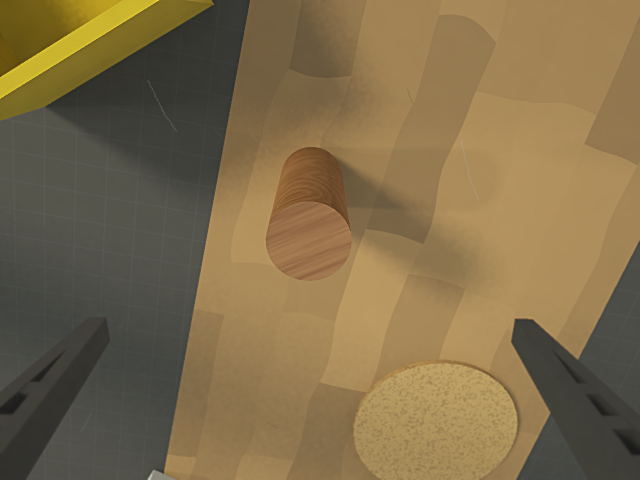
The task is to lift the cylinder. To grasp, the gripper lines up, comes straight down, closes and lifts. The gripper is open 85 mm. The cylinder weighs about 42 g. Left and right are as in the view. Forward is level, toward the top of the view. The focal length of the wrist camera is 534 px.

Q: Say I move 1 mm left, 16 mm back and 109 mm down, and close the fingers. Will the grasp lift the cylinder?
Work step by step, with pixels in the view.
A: Open fingertips: (207, 219) and (415, 220)
Their height above the table: 65 mm
Way in: clear.
The fingers overlap it by 24 mm from their tips.
Width at the pads: 31 mm
Once gripped, the pads press on it head-on.
Weight: about 42 g
Center of mass: (310, 204), 1 mm horizontally from the middle of where it's gripped
The pads can hold that.
Answer: Yes

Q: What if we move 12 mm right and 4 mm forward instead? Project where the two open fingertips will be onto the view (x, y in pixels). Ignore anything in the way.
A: (161, 313) and (570, 315)
